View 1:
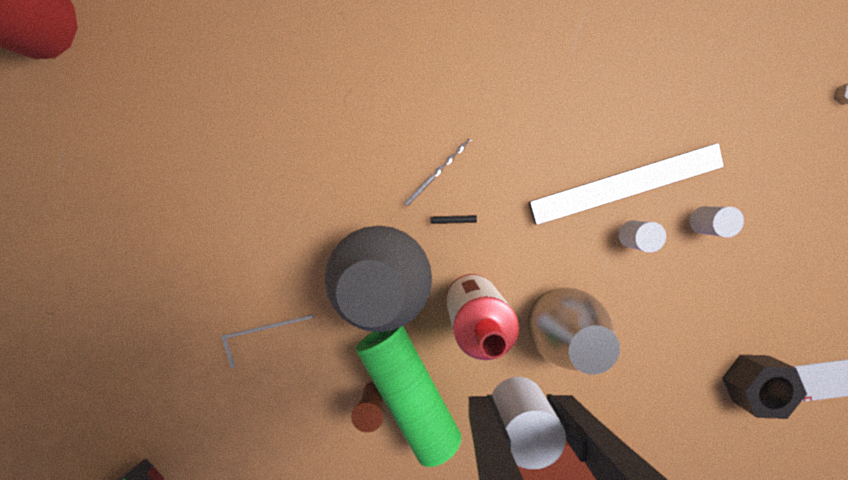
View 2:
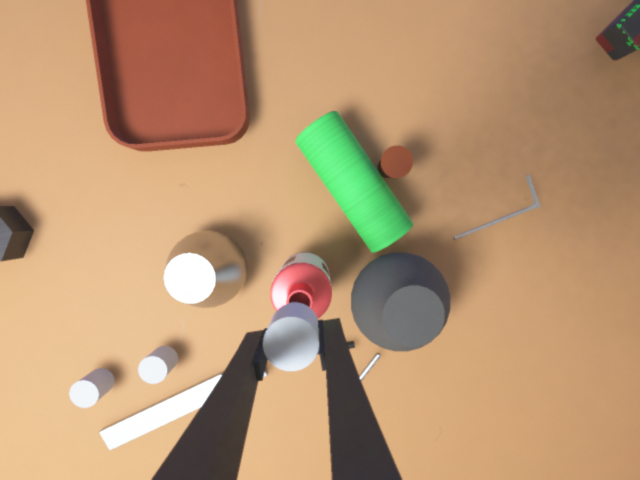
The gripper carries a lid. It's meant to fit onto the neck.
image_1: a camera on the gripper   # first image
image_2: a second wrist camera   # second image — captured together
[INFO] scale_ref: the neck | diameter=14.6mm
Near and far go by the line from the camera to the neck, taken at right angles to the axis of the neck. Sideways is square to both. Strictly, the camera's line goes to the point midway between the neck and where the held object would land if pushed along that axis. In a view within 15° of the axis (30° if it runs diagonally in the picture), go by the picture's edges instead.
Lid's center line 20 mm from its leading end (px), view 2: (291, 342)

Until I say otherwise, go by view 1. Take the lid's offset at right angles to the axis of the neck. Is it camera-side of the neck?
No.

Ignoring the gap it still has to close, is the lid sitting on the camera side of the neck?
No
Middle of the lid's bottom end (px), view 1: (516, 401)
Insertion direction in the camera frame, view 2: [-0.04, -0.09, 0.99]

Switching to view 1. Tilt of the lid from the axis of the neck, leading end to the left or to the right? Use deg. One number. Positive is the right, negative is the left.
0.1
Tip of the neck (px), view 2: (299, 302)
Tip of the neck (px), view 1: (494, 345)
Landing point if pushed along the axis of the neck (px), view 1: (492, 348)
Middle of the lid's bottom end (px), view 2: (294, 325)
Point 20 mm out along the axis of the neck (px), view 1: (502, 363)
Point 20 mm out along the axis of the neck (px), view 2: (297, 312)
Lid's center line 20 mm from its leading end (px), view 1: (532, 436)
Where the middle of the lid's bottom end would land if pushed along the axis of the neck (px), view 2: (300, 299)
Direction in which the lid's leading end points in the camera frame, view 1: [0.00, -0.12, 0.99]
